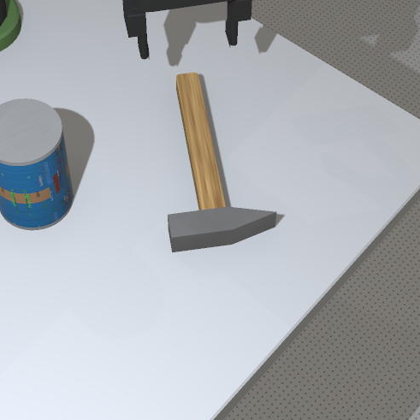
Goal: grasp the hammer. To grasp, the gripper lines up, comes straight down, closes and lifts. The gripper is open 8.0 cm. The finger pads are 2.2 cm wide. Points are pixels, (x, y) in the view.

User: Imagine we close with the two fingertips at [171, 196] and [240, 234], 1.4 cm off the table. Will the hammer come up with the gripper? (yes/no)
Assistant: no
